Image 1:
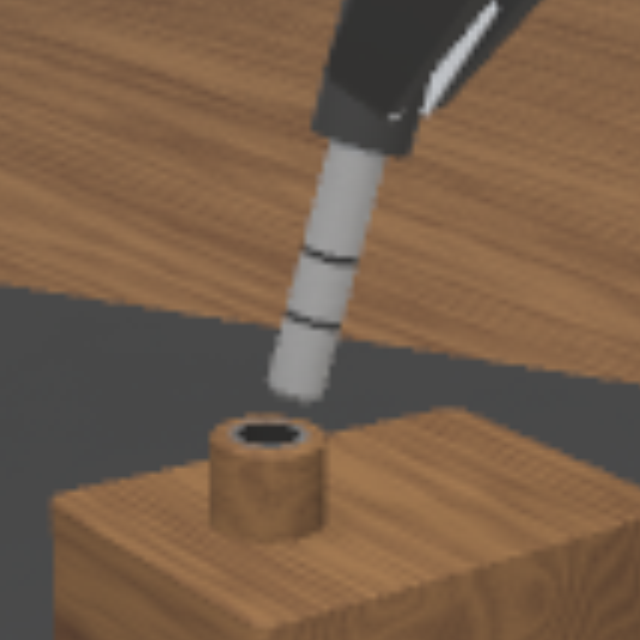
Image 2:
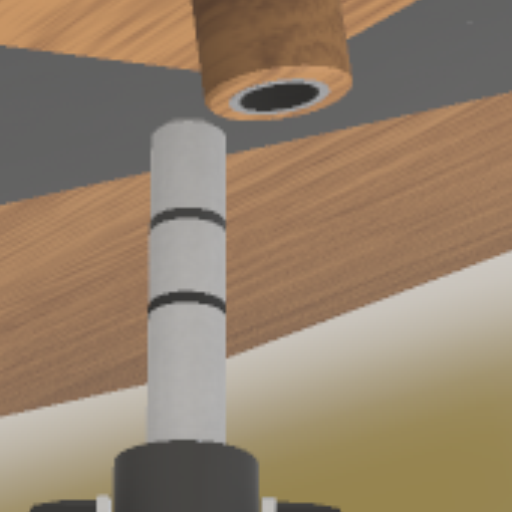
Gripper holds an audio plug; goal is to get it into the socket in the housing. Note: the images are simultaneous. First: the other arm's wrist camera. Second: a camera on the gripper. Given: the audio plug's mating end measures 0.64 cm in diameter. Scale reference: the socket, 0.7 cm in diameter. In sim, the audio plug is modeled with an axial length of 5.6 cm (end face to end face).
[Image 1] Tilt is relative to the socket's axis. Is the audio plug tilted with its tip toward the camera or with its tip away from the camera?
It's tilted 3.4° with its tip toward the camera.

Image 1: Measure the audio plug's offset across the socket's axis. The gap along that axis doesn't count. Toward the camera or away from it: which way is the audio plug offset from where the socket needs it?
Away

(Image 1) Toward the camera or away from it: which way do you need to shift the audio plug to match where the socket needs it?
Toward

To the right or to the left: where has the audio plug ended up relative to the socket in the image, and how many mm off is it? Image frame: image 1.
To the right, 2.5 mm

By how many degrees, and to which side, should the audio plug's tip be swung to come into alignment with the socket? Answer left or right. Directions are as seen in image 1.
12.7 degrees, right

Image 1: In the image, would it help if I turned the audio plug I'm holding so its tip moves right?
Yes

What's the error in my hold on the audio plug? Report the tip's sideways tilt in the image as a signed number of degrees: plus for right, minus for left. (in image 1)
-12.7°
